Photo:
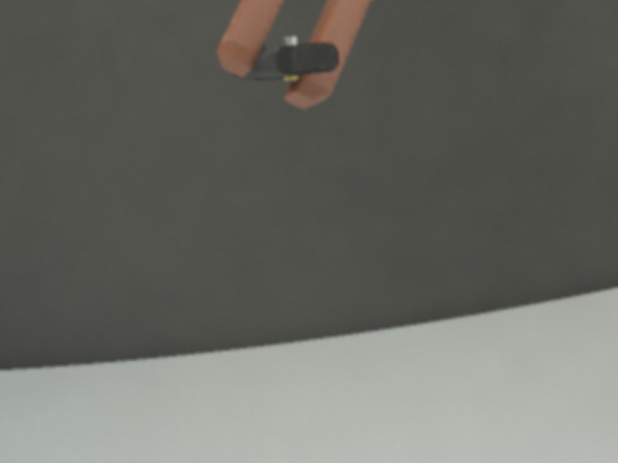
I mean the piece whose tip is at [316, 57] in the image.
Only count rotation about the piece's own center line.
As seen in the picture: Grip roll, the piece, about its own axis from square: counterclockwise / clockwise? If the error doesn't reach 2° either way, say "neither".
counterclockwise
